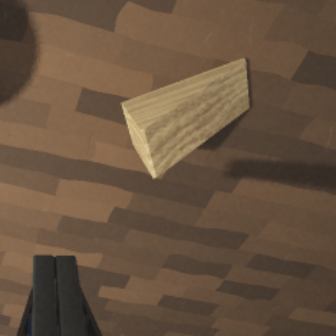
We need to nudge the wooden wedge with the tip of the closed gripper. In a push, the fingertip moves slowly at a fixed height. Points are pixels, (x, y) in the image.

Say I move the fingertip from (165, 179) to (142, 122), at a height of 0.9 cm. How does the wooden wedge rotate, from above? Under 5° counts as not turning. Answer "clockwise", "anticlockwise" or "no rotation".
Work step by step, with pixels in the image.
In the image, it goes mostly up.
The center of mass is at (175, 119). Projected to the push's height, it's at (171, 115).
The push's line passes left of the center of mass.
Pushing up, left of the center of mass, turns it clockwise.
Answer: clockwise
